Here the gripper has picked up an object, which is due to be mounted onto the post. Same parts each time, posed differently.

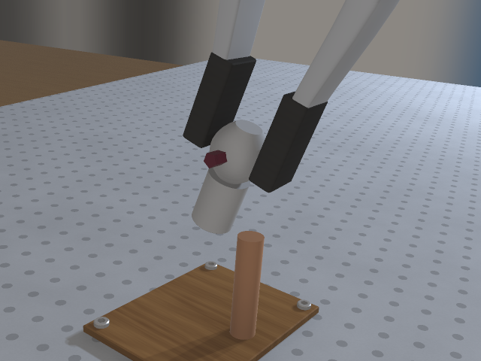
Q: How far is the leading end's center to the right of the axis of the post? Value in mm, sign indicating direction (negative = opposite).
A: -16.8
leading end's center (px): (211, 220)

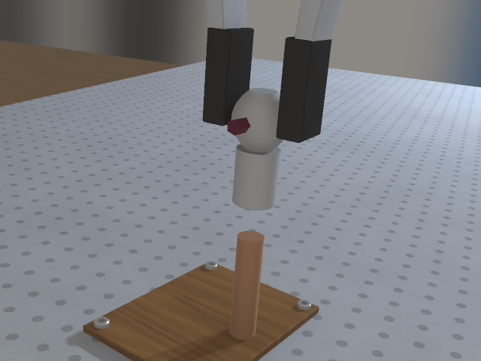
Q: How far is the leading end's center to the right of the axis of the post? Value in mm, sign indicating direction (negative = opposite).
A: 0.0
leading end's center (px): (253, 202)

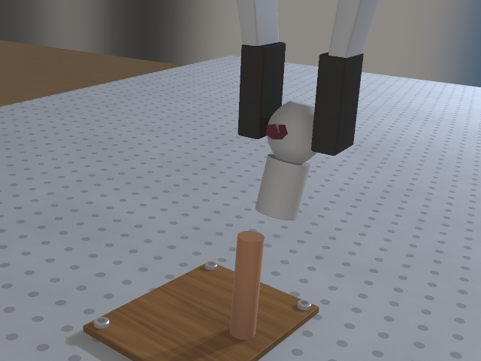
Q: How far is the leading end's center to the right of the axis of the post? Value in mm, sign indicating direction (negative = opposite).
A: 9.4
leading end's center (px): (275, 213)

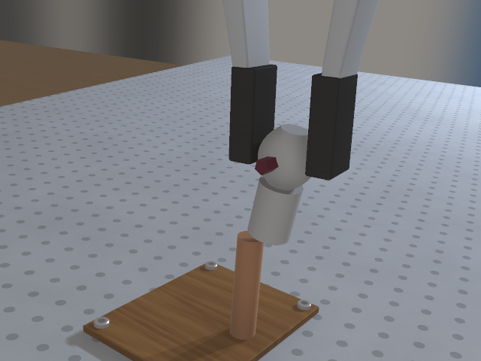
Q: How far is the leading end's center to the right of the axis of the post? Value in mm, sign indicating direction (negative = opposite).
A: 7.2
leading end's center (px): (268, 233)

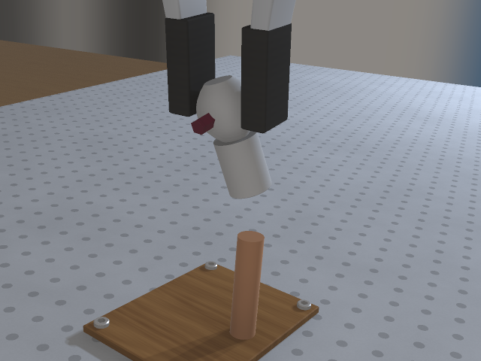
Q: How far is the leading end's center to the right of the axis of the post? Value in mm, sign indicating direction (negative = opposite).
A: -1.7
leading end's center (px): (250, 188)

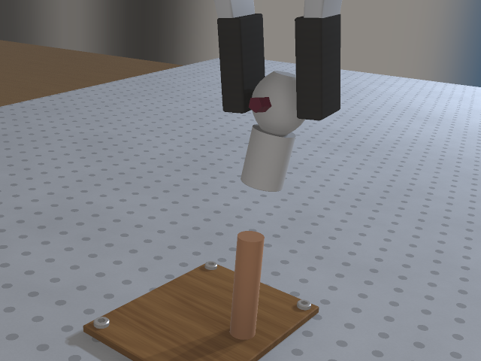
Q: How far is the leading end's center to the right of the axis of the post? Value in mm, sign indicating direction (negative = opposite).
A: 2.4
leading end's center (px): (261, 183)

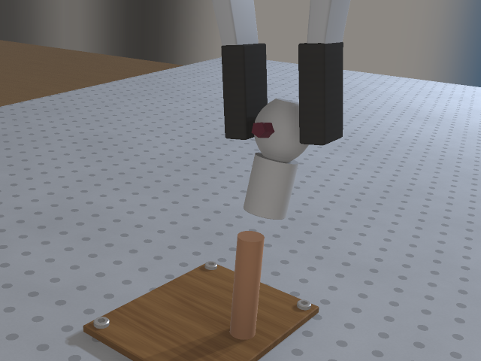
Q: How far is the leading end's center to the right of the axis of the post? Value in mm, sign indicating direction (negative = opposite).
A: 4.7
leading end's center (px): (264, 212)

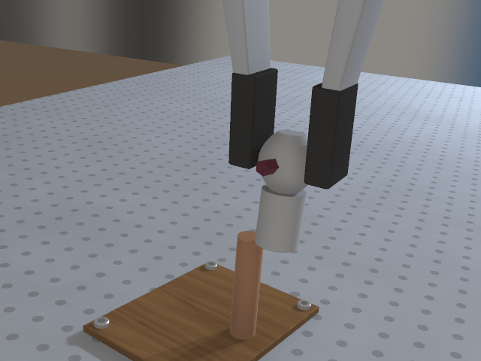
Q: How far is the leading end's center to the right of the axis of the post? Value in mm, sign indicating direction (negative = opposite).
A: 10.7
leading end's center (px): (276, 244)
